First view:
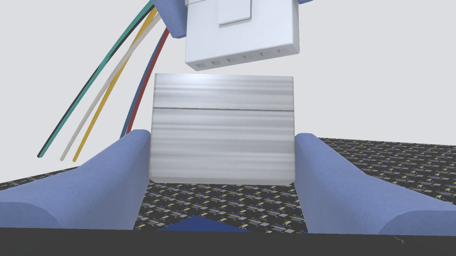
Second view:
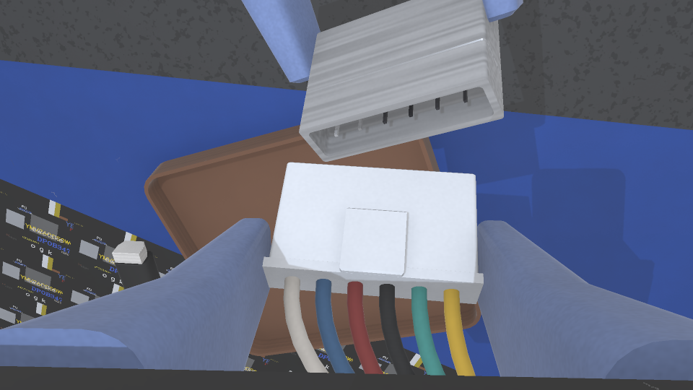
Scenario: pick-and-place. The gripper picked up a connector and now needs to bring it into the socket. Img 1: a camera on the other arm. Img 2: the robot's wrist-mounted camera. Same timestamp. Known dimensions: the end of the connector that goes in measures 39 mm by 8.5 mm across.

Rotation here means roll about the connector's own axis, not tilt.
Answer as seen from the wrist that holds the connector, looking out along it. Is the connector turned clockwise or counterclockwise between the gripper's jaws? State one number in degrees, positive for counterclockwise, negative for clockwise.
0
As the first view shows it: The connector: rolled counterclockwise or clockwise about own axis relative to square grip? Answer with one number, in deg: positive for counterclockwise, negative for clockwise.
0
